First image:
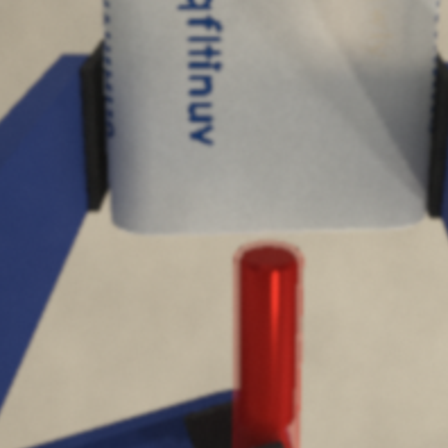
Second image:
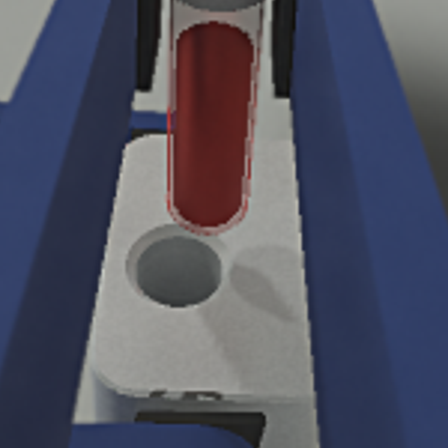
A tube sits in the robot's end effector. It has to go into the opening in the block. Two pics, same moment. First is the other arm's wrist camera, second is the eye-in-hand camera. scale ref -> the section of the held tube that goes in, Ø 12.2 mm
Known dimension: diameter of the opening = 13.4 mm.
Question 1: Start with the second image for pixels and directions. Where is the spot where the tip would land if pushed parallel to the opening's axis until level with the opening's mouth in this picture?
x=204, y=247
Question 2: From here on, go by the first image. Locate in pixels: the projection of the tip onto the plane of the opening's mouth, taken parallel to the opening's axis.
x=269, y=199
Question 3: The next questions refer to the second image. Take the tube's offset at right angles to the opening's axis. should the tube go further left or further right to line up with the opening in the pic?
further left
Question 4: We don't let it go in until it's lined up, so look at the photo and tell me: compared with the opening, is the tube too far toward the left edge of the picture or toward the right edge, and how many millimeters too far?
Toward the right edge, 3.8 mm
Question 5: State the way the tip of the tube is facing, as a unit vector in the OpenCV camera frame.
[-0.05, 0.78, 0.62]
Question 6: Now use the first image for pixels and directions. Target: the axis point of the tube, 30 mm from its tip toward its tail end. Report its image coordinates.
x=266, y=406
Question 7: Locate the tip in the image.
x=268, y=252
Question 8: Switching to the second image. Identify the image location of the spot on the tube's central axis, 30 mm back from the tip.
x=214, y=55
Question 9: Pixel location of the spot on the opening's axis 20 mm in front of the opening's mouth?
x=181, y=174
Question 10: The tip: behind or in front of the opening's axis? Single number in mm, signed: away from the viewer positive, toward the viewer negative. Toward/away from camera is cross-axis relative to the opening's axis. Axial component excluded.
3.5
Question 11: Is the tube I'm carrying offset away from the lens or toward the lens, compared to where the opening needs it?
It's offset away from the lens.
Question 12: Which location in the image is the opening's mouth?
x=179, y=264
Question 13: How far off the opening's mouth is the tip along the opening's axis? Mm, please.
9.5 mm
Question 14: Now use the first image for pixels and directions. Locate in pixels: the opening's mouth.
x=250, y=208
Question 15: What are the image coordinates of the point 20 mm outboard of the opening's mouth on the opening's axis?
x=249, y=319
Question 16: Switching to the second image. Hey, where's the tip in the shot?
x=207, y=206
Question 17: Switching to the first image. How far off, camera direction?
4.1 mm too far from the camera.
